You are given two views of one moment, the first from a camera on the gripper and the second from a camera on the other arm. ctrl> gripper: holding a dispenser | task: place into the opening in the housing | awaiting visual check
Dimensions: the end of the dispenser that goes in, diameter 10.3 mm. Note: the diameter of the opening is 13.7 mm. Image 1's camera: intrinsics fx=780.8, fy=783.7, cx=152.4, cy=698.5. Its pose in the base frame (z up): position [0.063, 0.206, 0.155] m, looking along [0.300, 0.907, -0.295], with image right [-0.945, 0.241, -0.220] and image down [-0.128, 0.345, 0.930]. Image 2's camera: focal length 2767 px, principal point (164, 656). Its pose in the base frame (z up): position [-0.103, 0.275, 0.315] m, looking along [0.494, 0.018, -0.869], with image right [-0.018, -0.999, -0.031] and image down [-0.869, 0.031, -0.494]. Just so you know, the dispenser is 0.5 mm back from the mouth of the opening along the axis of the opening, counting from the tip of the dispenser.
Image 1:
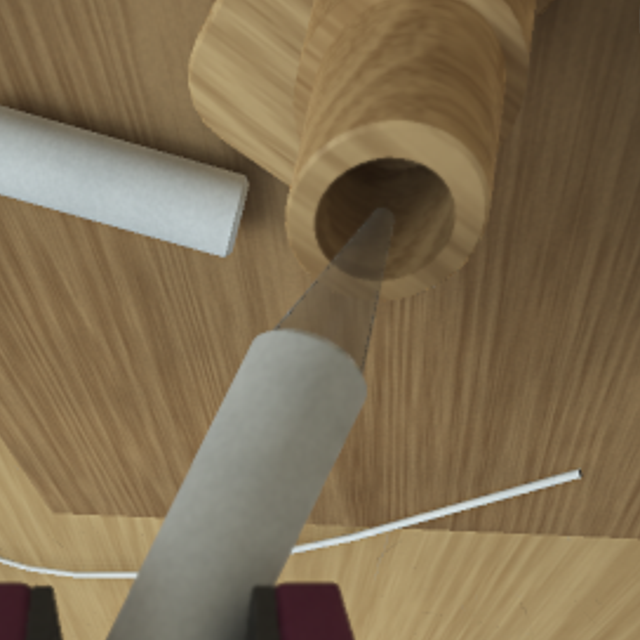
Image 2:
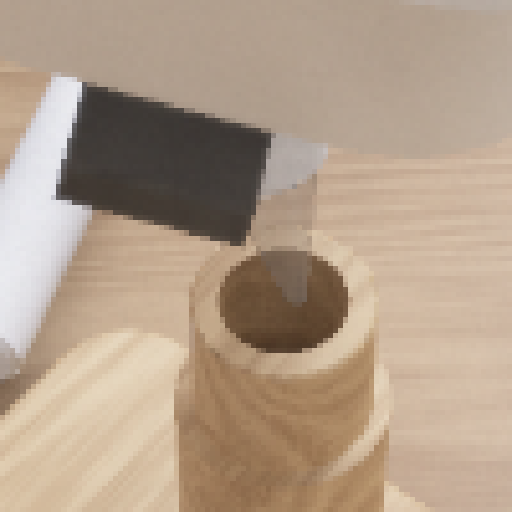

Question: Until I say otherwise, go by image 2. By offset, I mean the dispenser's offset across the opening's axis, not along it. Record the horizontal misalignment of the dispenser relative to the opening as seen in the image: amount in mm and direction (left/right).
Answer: 1.3 mm right
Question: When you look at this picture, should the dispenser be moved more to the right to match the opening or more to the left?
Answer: left
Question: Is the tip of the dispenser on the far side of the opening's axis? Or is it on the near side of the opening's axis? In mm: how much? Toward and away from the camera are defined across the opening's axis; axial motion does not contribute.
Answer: near side, 0.1 mm
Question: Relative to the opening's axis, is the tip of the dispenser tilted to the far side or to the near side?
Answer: near side
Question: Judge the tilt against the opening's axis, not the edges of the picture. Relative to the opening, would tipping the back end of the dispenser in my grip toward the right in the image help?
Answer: Yes
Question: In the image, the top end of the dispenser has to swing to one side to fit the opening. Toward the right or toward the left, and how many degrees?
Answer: Toward the right, 10°
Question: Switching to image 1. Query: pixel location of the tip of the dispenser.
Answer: (384, 216)
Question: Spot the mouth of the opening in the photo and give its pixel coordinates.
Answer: (382, 224)
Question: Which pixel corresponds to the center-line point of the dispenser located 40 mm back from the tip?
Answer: (206, 580)
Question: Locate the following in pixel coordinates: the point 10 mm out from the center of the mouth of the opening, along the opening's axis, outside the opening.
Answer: (369, 302)
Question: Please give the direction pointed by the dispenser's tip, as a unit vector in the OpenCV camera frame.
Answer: [0.44, -0.90, 0.04]
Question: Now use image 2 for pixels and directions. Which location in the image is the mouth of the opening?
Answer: (283, 300)
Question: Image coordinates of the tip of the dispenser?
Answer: (296, 298)
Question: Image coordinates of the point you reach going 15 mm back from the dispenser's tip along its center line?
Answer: (270, 179)
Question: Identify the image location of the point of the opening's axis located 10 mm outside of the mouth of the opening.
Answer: (284, 240)
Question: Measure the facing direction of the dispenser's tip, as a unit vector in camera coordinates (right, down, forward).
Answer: [0.20, 0.71, 0.67]
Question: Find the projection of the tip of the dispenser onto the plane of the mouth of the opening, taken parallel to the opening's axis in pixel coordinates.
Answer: (296, 301)
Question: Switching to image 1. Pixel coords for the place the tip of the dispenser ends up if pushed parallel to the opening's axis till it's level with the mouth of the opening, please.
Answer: (385, 212)
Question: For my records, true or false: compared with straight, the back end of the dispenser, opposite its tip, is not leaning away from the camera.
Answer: False
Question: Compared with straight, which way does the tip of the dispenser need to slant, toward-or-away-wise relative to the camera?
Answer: Away from the camera
